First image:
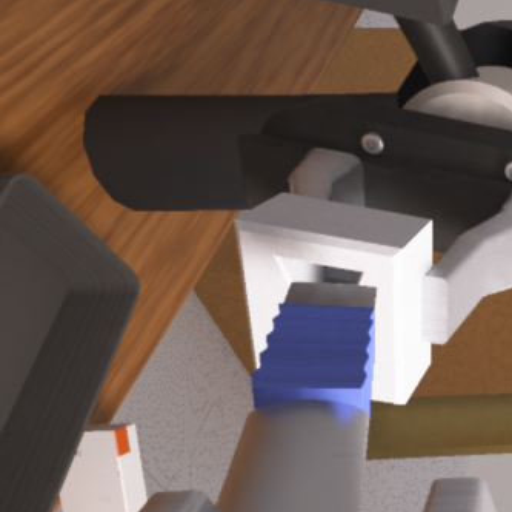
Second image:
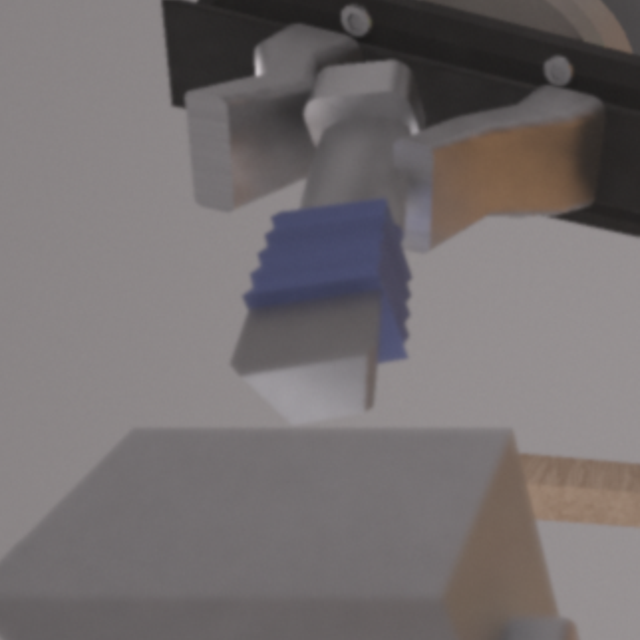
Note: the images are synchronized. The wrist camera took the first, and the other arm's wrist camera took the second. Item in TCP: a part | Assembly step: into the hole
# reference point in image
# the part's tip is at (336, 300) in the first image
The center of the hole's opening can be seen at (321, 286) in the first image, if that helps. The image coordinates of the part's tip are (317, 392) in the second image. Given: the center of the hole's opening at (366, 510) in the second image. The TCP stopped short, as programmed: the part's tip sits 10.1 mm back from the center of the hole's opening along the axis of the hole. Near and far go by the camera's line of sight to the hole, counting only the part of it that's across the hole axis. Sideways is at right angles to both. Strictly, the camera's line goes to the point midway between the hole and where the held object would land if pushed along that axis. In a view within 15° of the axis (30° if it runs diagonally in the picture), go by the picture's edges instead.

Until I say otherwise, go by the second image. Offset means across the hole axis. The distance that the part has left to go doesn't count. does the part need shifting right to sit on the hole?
yes
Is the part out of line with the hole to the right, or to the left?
left
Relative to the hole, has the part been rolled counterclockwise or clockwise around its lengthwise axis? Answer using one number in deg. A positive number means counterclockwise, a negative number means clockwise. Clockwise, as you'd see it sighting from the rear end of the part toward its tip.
-1
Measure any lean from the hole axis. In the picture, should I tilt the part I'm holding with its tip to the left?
Yes
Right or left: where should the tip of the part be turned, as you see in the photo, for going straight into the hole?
left
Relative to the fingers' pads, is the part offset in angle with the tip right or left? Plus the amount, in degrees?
17° right
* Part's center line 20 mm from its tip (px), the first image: (320, 372)
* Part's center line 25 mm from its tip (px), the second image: (342, 258)
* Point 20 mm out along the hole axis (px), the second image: (450, 364)
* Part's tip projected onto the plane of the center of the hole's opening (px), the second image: (255, 473)
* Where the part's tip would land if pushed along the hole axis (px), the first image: (364, 273)
